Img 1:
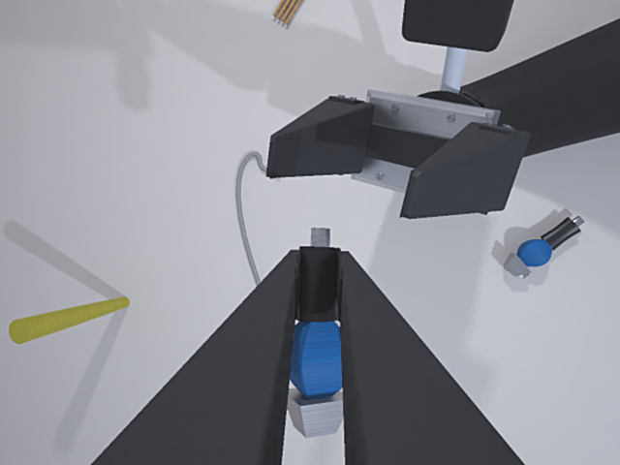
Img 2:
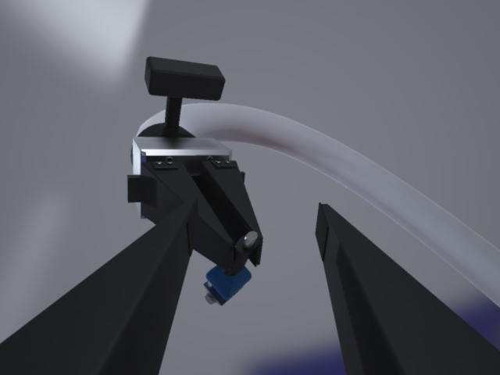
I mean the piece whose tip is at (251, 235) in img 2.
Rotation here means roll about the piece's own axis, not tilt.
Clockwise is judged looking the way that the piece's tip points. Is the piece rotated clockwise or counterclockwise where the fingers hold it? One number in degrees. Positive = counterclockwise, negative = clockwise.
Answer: -27
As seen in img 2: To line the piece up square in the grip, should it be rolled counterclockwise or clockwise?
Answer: Clockwise
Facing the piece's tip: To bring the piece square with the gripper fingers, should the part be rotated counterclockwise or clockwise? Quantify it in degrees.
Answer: 27 degrees clockwise
